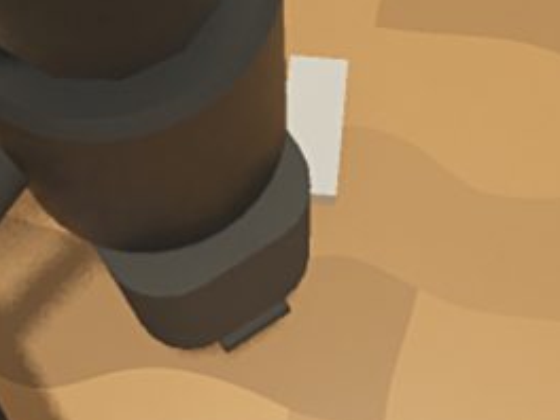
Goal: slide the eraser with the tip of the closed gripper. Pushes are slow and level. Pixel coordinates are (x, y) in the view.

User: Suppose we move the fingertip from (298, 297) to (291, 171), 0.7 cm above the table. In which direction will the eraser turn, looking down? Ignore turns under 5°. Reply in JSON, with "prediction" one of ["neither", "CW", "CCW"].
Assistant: {"prediction": "CW"}
